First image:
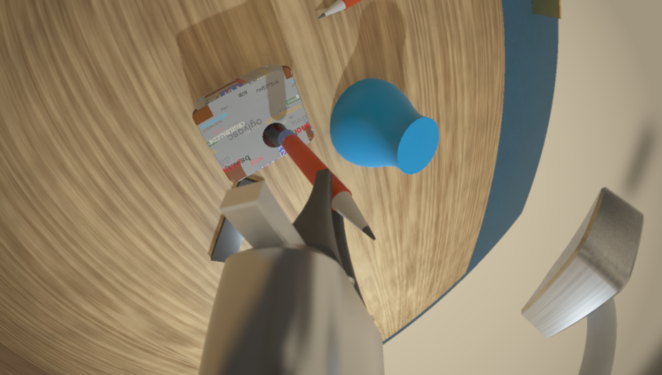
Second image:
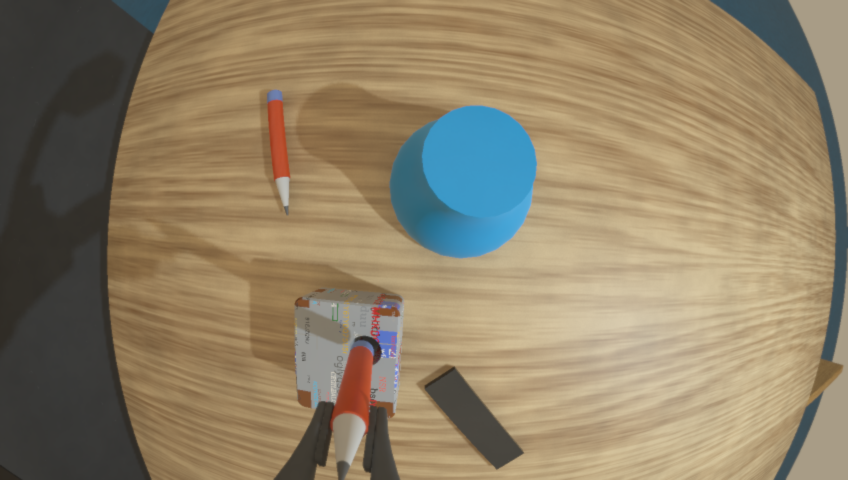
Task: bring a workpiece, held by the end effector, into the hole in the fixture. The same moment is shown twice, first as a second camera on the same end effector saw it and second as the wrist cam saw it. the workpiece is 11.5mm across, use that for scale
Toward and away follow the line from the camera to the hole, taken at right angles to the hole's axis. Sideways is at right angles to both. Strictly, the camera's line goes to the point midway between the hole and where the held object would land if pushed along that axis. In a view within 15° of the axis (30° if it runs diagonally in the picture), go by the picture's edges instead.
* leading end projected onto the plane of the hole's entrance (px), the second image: (365, 343)
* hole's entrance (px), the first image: (275, 135)
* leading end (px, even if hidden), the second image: (362, 350)
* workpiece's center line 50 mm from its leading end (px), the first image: (322, 179)
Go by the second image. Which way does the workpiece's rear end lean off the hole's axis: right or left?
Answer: right
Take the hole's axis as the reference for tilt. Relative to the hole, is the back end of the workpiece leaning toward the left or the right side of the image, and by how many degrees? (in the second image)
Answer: Toward the right side, 6 degrees
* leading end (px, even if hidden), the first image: (286, 137)
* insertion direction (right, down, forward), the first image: [-0.47, -0.47, 0.74]
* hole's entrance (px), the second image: (365, 351)
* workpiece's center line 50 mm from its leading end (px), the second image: (353, 399)
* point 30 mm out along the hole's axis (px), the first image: (290, 150)
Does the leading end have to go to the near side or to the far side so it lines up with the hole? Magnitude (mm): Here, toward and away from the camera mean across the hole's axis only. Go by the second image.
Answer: far side, 4.0 mm
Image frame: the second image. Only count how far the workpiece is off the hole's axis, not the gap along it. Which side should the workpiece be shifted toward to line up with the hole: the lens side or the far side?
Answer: the far side
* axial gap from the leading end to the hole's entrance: 10.5 mm
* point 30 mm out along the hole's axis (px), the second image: (353, 373)
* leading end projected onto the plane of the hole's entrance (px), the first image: (281, 132)
